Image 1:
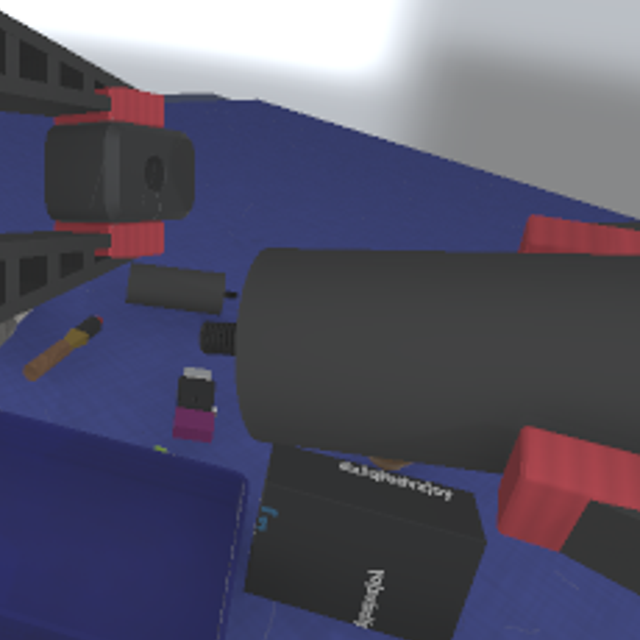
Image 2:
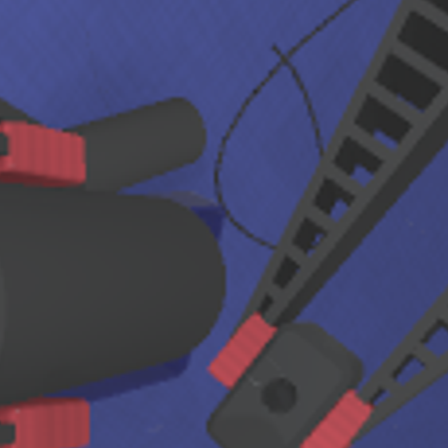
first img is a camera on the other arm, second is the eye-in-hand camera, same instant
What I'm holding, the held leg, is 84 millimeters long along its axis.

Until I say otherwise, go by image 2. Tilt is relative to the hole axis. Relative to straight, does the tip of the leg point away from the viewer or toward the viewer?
toward
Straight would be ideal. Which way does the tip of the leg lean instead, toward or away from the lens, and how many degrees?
Toward the lens, 2°
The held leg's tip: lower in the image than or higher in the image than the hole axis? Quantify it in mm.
Higher, 26.0 mm
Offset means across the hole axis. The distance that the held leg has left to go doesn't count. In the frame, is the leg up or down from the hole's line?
It's up from the line in the frame.
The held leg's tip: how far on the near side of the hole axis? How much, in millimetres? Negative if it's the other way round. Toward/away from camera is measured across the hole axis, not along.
-16.2
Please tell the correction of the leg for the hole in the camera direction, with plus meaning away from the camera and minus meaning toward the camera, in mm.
-16.2 mm
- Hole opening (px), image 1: (155, 173)
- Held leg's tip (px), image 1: (205, 337)
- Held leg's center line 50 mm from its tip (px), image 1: (518, 360)
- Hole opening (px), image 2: (279, 395)
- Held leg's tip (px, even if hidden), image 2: (172, 278)
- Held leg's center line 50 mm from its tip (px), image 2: (43, 290)
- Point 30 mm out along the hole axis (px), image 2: (235, 409)
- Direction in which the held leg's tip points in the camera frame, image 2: [0.44, -0.11, 0.89]
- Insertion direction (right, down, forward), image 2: [0.42, -0.04, 0.91]
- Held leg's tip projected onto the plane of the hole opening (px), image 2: (198, 281)
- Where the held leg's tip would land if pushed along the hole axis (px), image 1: (133, 328)
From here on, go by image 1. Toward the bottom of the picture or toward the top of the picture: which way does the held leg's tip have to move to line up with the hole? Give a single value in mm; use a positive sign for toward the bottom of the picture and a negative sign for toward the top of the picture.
-30.2
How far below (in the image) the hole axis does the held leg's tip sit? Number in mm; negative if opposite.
30.2
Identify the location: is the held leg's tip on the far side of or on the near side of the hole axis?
Near side
